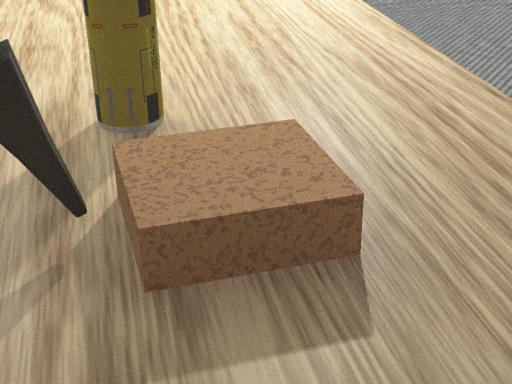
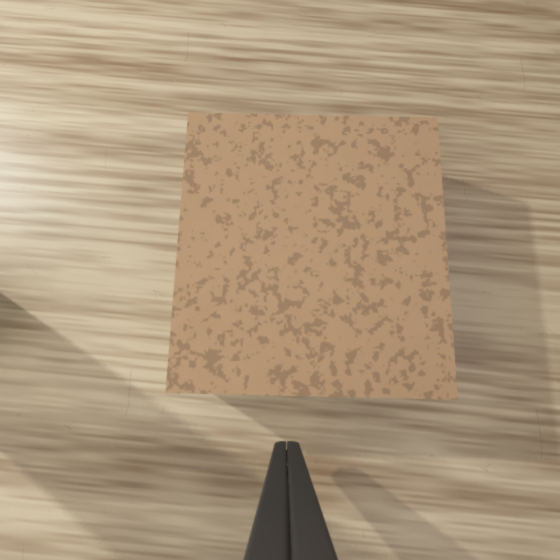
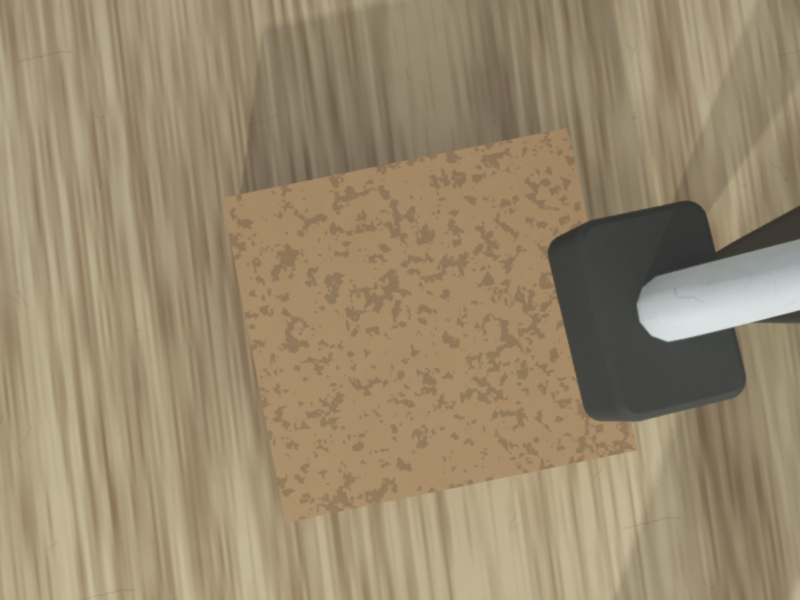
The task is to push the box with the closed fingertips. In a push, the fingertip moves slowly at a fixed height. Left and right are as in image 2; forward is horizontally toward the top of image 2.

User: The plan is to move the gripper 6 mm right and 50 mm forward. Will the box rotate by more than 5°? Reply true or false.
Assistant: false

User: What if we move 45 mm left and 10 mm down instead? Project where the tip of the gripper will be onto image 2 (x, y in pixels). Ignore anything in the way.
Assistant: [189, 439]

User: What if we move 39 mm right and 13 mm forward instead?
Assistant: [375, 413]

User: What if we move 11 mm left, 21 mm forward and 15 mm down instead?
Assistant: [263, 390]
